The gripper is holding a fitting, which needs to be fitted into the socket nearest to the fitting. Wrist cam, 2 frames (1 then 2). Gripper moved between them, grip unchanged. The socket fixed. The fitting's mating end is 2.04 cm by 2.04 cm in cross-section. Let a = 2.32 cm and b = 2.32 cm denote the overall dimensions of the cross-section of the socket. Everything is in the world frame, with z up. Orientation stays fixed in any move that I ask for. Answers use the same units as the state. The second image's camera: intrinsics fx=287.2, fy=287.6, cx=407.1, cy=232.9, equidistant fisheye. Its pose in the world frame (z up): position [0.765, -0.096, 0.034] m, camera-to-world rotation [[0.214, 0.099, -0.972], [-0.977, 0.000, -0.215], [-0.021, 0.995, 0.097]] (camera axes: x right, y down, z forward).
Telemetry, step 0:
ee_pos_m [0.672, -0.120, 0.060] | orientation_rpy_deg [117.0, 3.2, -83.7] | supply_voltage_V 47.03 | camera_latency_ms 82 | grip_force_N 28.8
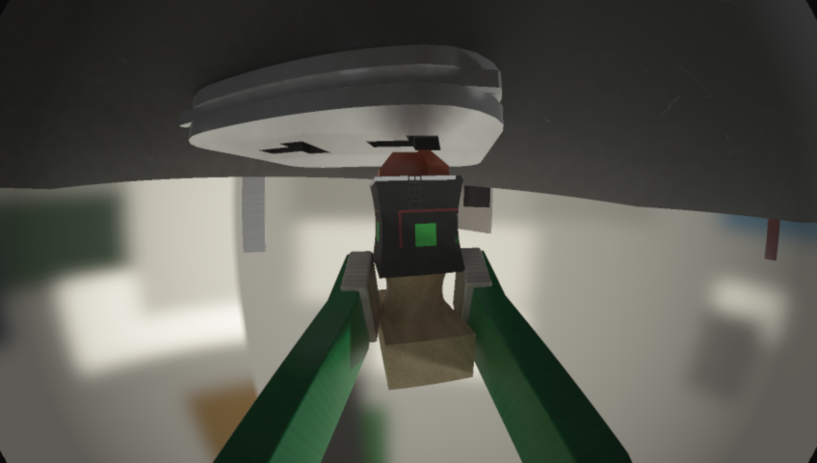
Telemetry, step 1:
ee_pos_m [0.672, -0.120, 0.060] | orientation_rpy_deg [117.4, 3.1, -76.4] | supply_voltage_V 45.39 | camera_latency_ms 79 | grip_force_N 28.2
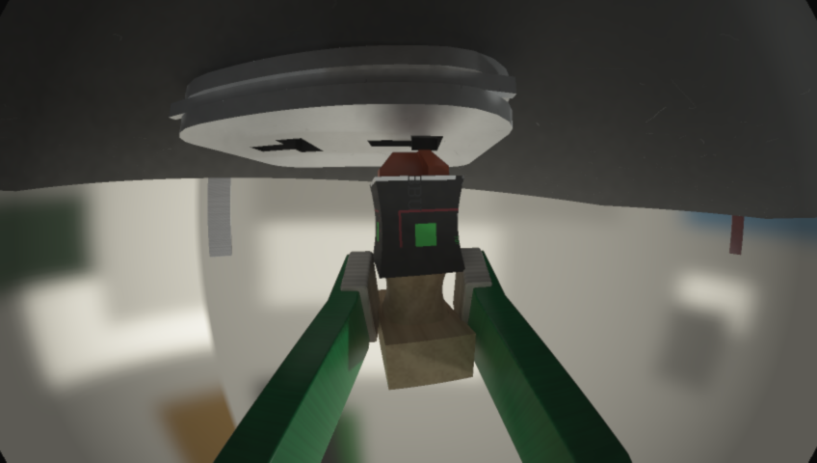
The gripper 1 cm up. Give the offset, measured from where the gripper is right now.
[0.000, 0.000, 0.010]
